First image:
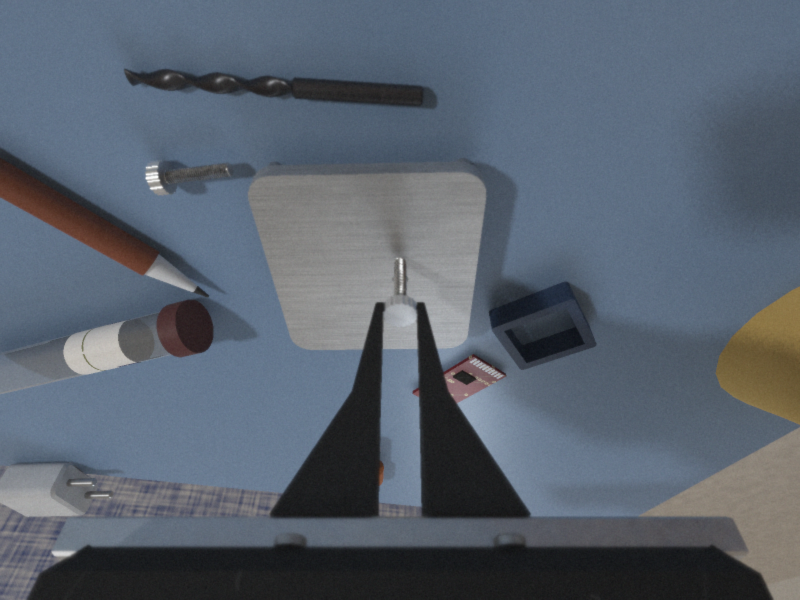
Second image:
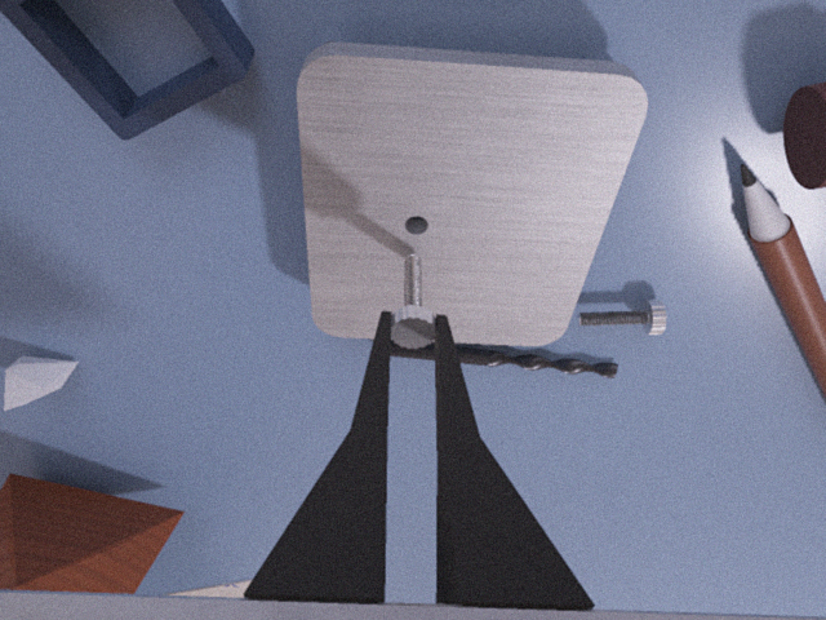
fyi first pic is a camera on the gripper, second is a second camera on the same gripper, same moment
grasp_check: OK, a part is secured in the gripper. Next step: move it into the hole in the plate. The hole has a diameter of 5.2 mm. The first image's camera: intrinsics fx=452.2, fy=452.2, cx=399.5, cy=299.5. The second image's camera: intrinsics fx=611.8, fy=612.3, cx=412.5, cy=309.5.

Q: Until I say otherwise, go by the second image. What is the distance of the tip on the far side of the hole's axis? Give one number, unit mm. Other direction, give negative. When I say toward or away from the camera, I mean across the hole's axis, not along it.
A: 8.8
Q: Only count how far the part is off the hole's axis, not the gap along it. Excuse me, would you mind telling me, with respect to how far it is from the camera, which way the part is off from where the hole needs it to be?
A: Too far from the camera
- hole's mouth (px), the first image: [400, 279]
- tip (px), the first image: [400, 262]
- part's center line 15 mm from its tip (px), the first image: [400, 296]
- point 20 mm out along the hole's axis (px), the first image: [400, 325]
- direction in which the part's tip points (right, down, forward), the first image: [0.00, -0.72, 0.70]
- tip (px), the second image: [413, 260]
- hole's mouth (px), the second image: [416, 225]
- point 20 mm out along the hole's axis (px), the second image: [416, 288]
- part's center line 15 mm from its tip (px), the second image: [412, 307]
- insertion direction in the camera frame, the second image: [0.00, -0.72, 0.70]
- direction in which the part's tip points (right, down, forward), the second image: [0.00, -0.72, 0.70]
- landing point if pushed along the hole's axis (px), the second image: [413, 256]
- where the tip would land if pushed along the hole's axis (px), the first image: [400, 258]
